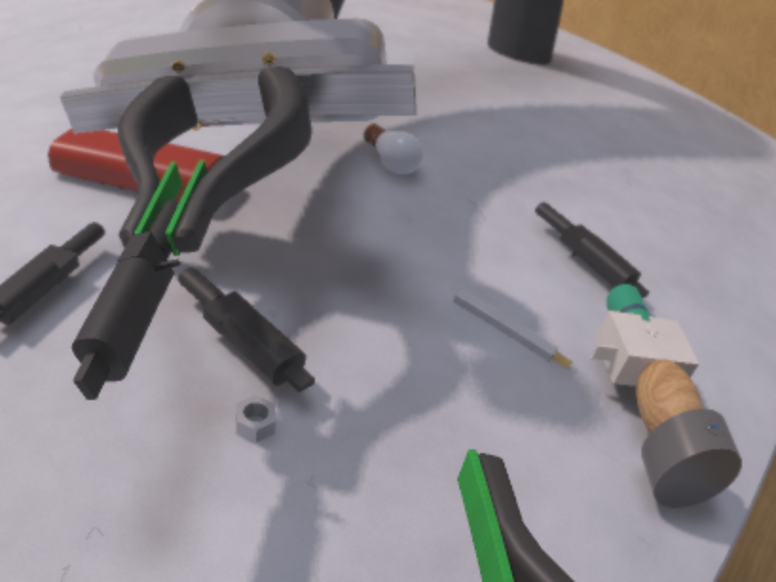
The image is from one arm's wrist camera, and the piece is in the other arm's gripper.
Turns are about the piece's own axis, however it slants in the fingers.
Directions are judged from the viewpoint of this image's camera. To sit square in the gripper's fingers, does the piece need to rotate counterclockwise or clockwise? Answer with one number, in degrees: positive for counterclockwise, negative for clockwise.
-12
